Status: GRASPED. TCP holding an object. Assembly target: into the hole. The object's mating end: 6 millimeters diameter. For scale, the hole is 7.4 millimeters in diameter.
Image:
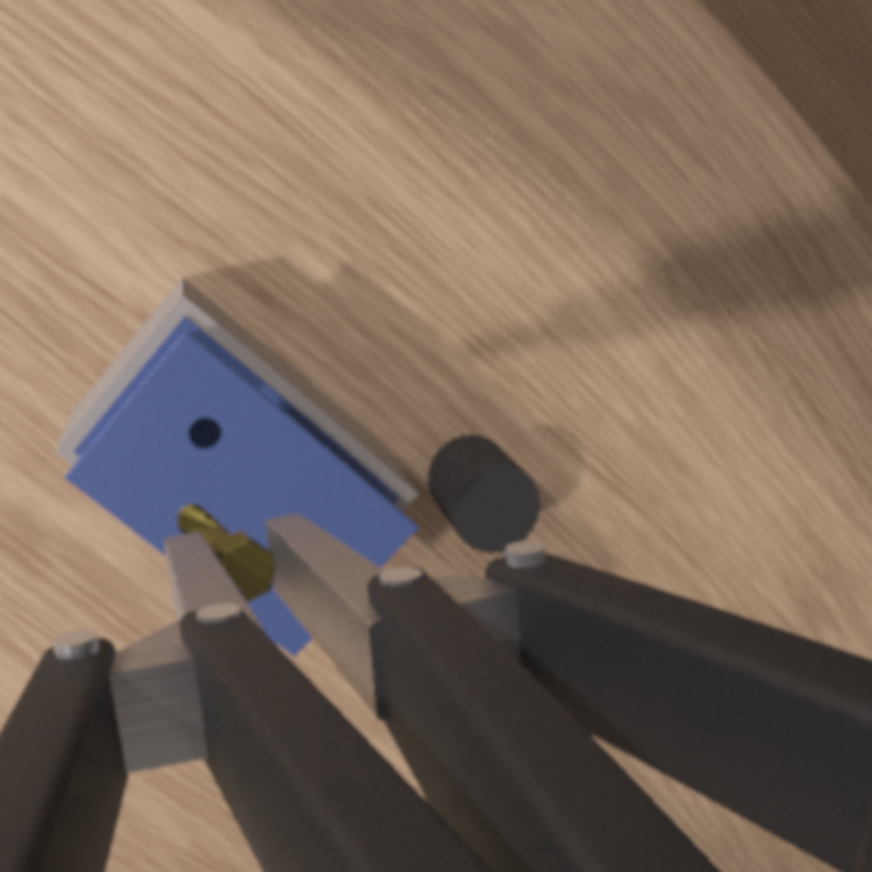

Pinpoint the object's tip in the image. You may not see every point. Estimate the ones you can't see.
(191, 519)

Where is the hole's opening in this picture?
(205, 433)

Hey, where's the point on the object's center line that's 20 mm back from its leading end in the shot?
(219, 547)

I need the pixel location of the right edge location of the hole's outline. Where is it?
(222, 432)

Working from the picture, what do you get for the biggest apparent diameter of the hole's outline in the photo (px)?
34 px

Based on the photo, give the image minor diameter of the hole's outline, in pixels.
33 px

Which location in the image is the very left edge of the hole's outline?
(188, 434)

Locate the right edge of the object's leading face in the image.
(207, 517)

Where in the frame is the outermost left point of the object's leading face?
(176, 521)

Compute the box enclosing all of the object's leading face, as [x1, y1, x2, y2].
[176, 503, 207, 535]

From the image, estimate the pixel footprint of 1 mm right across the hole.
4.6

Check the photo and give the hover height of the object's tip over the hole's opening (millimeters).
40.5 mm

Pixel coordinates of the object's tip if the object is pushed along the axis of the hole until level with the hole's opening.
(190, 456)

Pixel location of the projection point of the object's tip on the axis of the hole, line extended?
(210, 493)

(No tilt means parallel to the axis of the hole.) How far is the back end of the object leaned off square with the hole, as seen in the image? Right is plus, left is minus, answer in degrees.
13°

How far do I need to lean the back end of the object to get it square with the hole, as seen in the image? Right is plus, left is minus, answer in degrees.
-13°

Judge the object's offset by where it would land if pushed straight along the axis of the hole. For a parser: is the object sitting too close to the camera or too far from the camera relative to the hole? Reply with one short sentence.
It is too far from the camera.

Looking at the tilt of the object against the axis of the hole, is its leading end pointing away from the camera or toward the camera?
away

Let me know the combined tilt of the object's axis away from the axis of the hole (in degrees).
14 degrees
